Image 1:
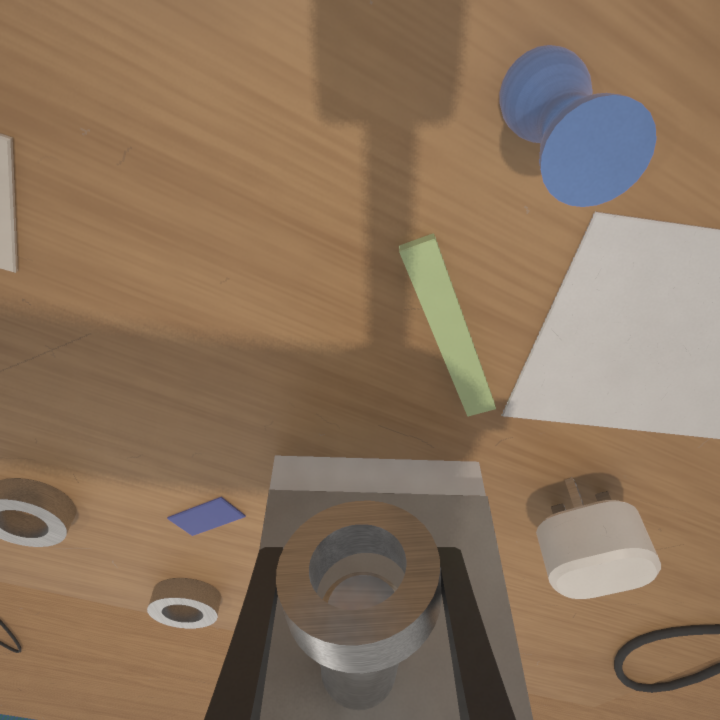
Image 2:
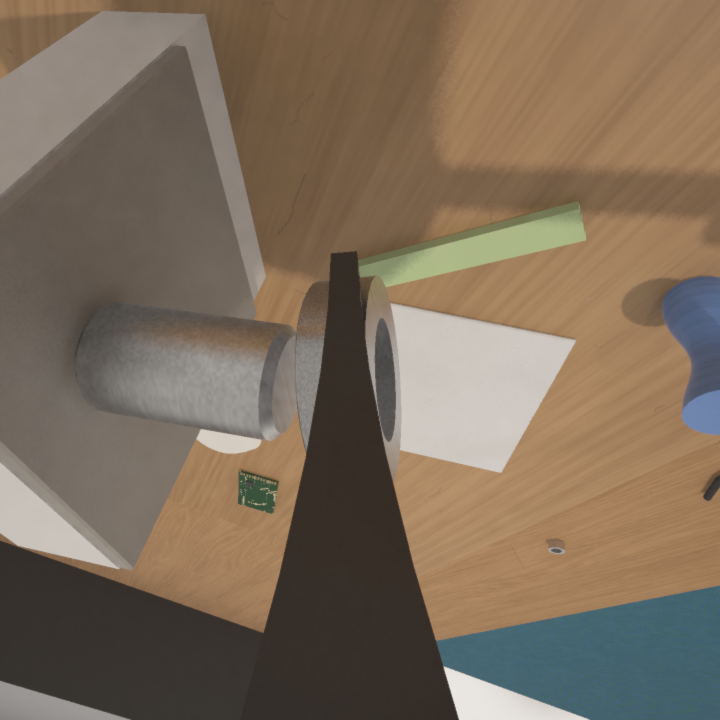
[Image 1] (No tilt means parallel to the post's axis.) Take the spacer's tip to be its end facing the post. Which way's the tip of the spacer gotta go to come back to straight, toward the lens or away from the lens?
Away
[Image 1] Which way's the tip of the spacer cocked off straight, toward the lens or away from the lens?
Toward
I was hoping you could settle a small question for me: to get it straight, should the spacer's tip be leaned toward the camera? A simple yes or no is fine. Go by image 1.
No
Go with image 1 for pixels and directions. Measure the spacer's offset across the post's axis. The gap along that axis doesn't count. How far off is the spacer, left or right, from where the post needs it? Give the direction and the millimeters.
0.8 mm left
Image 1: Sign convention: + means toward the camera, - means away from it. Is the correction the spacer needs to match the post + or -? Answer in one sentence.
The correction is +.
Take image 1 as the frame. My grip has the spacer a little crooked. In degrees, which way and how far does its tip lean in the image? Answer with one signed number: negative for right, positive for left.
-10°
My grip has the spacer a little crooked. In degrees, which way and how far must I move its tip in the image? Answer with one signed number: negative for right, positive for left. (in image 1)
10°
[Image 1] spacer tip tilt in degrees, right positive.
10
